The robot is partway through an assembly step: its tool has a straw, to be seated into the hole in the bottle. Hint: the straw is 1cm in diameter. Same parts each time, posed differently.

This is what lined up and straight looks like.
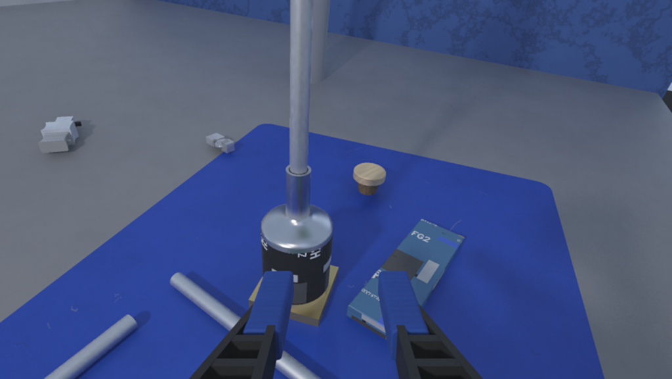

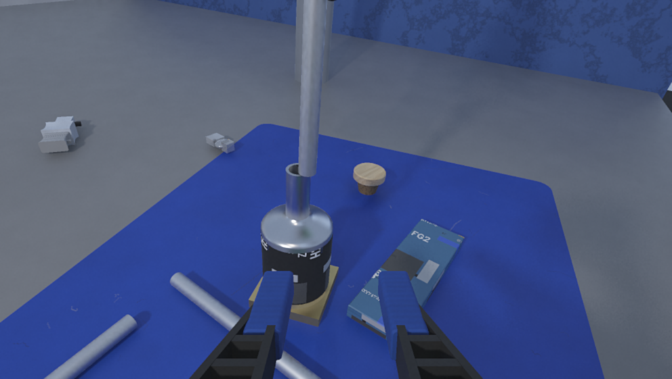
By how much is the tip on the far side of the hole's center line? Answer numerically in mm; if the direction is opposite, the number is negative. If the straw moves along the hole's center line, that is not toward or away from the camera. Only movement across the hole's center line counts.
-3

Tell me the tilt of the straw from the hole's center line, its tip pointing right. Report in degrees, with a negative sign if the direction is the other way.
-1

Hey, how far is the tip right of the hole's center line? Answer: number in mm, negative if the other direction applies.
5

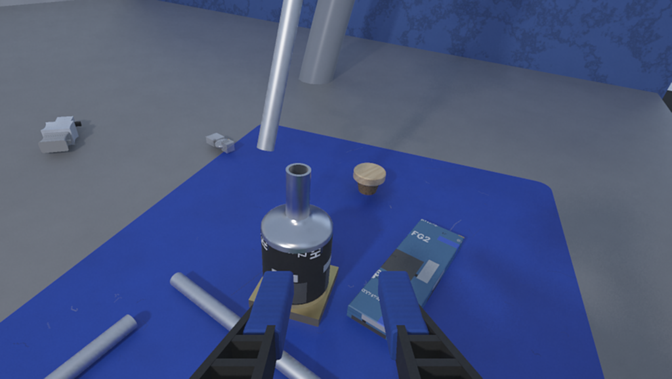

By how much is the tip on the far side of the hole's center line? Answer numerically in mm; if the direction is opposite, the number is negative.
16

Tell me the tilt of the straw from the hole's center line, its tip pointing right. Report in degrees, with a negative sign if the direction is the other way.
-11

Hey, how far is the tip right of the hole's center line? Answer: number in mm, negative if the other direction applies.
-19

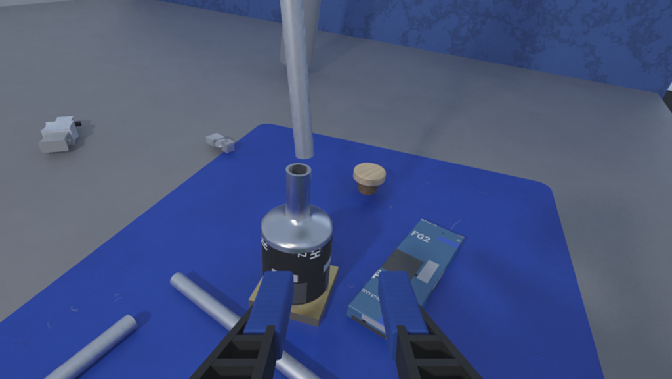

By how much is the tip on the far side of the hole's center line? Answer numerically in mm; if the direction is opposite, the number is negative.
-3

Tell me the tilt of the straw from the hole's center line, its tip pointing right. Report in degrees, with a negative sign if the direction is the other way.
6

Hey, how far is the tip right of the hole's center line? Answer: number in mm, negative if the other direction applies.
3

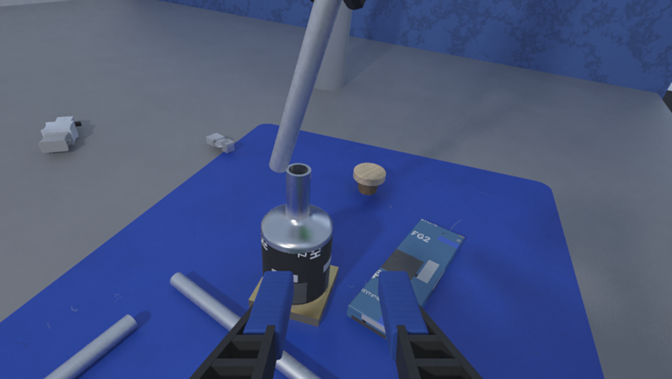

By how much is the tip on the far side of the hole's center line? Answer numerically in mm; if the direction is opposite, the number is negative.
-6

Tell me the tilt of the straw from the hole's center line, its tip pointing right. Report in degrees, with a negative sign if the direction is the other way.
-13

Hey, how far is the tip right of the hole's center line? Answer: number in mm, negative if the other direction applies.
-11

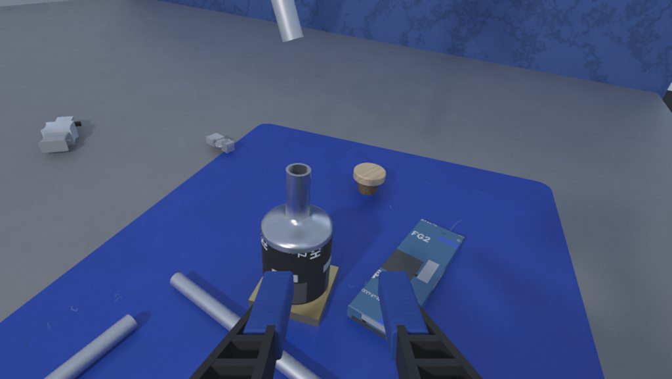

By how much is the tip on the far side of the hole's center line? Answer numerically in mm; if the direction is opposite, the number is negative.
3

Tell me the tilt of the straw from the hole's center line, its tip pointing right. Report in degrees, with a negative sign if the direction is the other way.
17

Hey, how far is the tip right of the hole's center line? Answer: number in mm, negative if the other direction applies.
-4

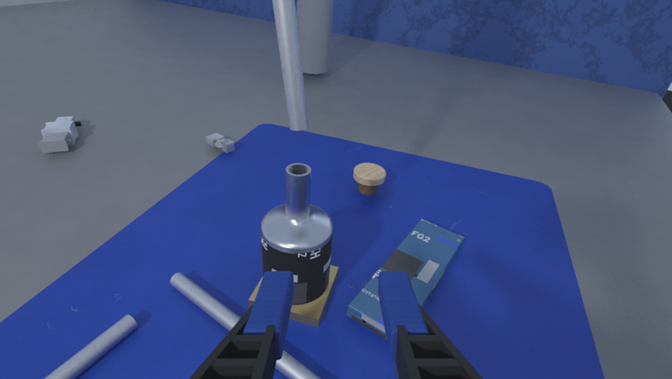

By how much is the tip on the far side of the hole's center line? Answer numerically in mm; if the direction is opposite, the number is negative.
0

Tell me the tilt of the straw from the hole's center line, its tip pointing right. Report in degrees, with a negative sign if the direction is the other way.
8

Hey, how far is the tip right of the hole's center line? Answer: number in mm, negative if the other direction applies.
0

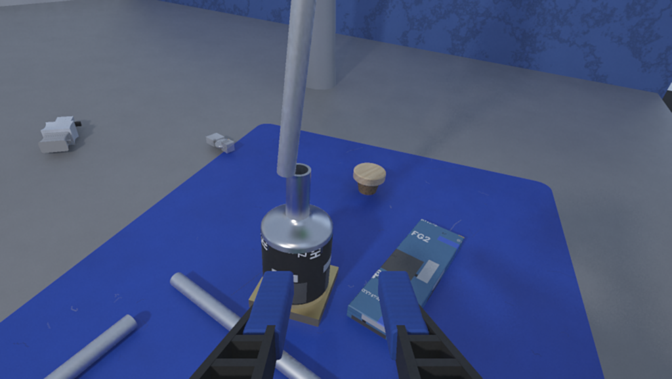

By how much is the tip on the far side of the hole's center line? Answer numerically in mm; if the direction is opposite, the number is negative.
-8

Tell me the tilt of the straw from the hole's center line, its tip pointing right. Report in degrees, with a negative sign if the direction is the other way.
-5

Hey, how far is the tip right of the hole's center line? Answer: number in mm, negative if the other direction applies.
-7
